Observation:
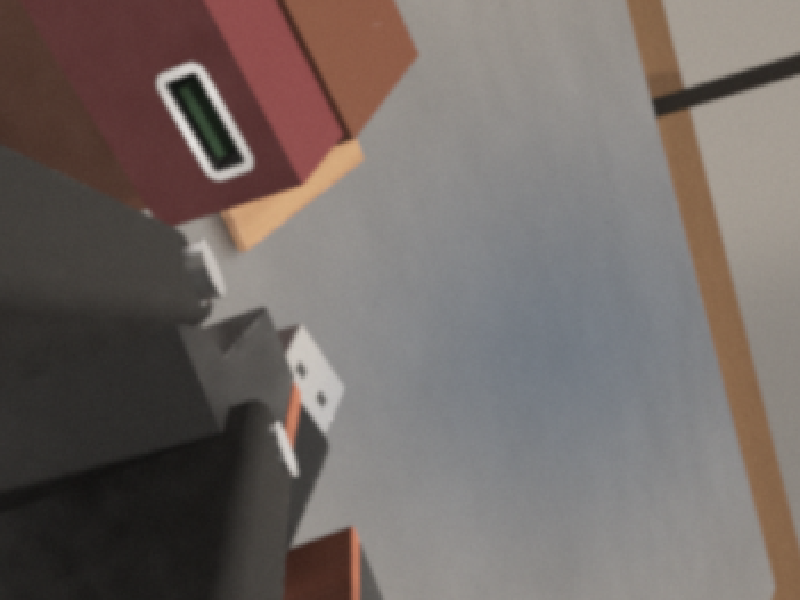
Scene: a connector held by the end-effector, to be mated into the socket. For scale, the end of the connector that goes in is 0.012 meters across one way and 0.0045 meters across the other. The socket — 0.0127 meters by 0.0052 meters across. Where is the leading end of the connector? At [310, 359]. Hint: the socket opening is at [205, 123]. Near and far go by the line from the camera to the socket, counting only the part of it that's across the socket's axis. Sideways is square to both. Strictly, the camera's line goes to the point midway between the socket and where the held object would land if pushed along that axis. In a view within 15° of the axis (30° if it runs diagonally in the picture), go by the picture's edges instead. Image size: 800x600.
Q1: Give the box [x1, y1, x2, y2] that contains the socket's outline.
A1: [163, 70, 247, 173]
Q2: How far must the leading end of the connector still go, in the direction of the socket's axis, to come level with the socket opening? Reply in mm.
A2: 4.9 mm
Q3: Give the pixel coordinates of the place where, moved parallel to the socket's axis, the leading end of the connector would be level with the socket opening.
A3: [323, 338]
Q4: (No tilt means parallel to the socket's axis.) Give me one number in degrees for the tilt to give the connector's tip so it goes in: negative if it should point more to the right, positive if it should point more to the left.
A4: -5.5°
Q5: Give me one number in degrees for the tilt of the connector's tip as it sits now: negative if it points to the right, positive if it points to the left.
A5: +5.5°
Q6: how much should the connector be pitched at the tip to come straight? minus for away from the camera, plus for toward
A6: -3.4°
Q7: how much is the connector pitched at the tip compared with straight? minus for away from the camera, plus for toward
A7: +3.4°
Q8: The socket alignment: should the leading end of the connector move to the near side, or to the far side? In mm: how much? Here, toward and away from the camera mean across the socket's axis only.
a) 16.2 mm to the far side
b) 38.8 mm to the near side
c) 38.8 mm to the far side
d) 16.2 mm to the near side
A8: d
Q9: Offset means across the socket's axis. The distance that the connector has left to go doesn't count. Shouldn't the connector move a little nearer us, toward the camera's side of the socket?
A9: Yes
